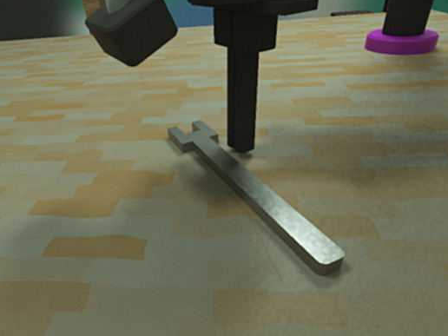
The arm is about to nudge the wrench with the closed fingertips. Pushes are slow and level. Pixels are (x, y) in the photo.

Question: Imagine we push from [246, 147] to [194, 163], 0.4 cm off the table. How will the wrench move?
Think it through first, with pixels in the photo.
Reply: In the photo, it goes mostly left.
The center of mass is at [229, 170].
The push's line passes above the center of mass.
Pushing left, above the center of mass, turns it counterclockwise.
Answer: It slides, and turns counterclockwise by about 20° (seen from above).
